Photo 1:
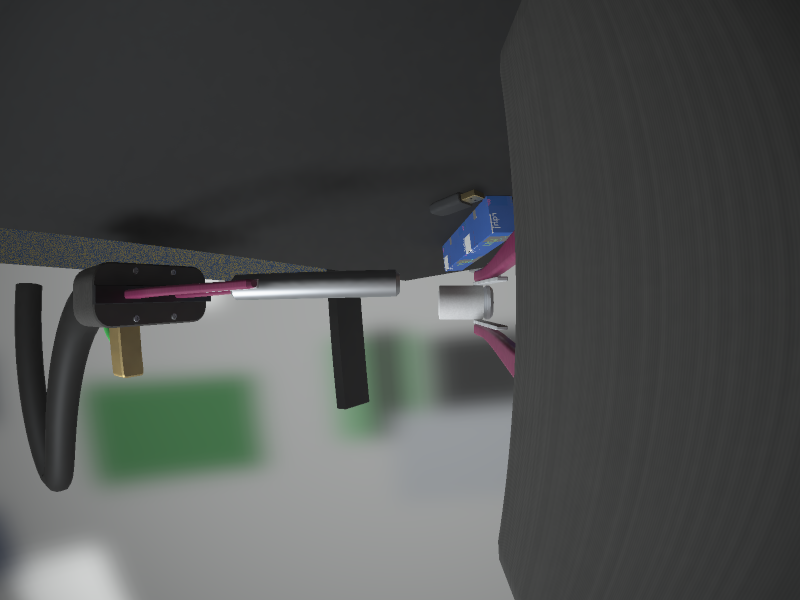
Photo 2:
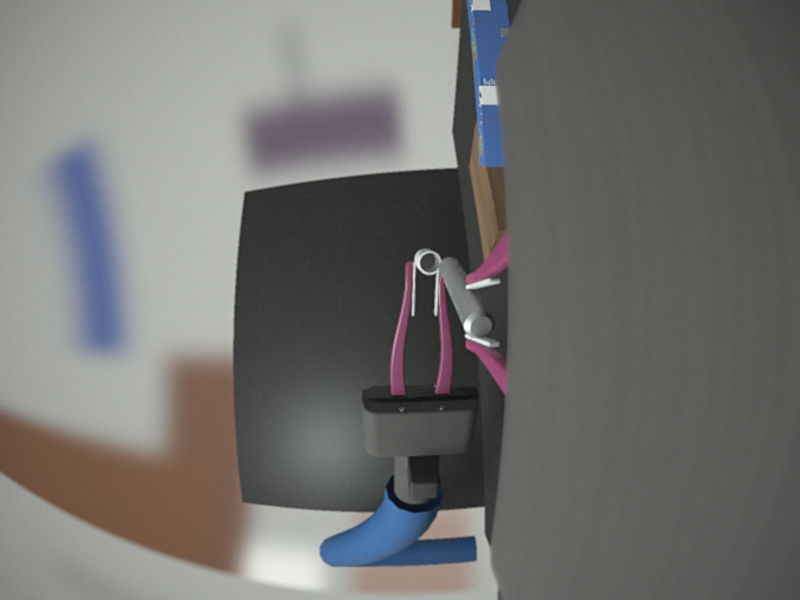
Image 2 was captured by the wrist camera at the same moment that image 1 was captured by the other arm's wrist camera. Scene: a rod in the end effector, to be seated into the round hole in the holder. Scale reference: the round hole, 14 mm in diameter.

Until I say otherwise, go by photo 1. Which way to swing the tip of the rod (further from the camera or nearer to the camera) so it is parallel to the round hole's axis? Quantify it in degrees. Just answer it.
11° nearer
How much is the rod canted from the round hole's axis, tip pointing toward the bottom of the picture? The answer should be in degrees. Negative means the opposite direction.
-1
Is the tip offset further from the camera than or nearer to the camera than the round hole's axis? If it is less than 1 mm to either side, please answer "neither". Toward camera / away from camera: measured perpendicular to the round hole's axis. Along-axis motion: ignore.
neither
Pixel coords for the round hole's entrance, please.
(439,302)
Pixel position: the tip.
(399,283)
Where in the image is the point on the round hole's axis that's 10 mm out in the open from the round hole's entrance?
(419,302)
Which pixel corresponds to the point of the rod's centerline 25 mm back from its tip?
(349,284)
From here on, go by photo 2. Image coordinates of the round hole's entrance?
(429,262)
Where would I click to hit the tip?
(448,266)
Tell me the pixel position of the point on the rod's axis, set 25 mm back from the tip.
(455,278)
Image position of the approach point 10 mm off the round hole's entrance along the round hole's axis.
(431,264)
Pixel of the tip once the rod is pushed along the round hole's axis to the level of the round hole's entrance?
(443,263)
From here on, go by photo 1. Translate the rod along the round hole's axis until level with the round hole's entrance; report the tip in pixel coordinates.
(439,282)
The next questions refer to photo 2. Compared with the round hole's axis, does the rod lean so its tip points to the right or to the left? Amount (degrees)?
1° right
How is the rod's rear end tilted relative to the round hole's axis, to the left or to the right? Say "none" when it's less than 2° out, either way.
none
